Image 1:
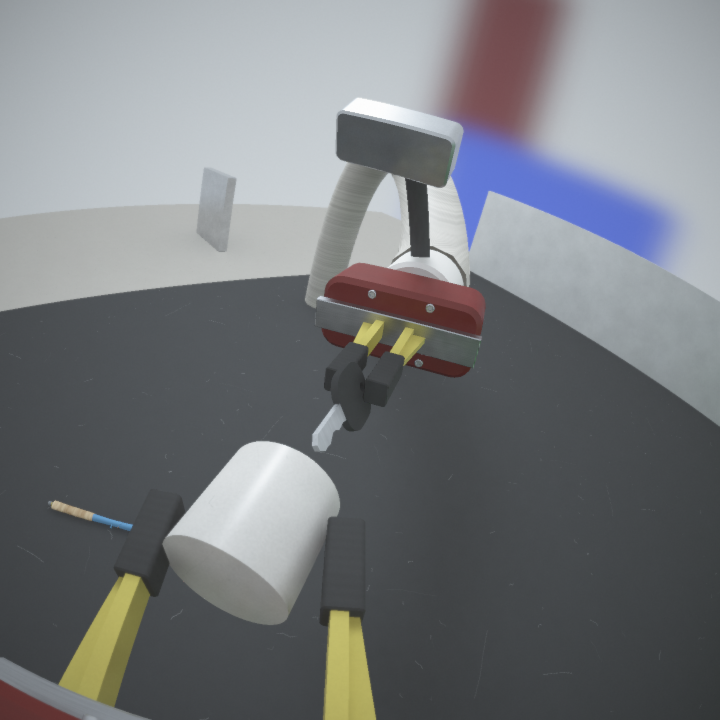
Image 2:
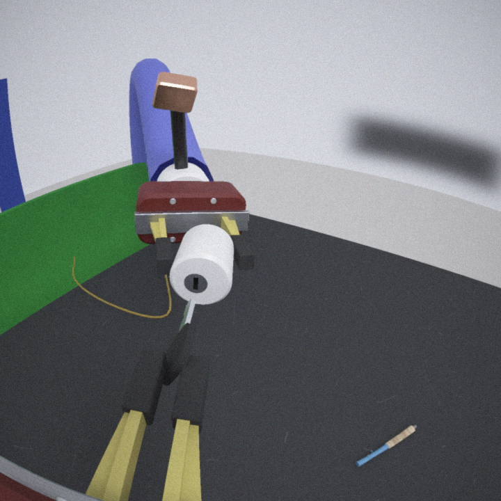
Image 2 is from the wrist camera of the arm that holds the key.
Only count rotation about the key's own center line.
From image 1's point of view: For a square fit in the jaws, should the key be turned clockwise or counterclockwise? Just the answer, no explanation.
Clockwise
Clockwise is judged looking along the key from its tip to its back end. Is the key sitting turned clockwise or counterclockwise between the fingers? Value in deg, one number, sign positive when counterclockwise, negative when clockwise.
27
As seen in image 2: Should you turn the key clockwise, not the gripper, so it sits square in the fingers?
No
